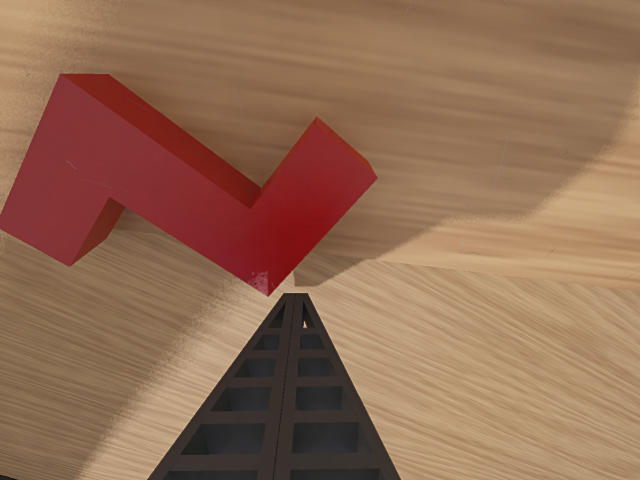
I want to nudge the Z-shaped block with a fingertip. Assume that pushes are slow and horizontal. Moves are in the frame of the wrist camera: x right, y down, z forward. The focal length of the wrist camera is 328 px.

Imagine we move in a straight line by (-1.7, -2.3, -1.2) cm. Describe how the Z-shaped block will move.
It slides along with almost no turn.
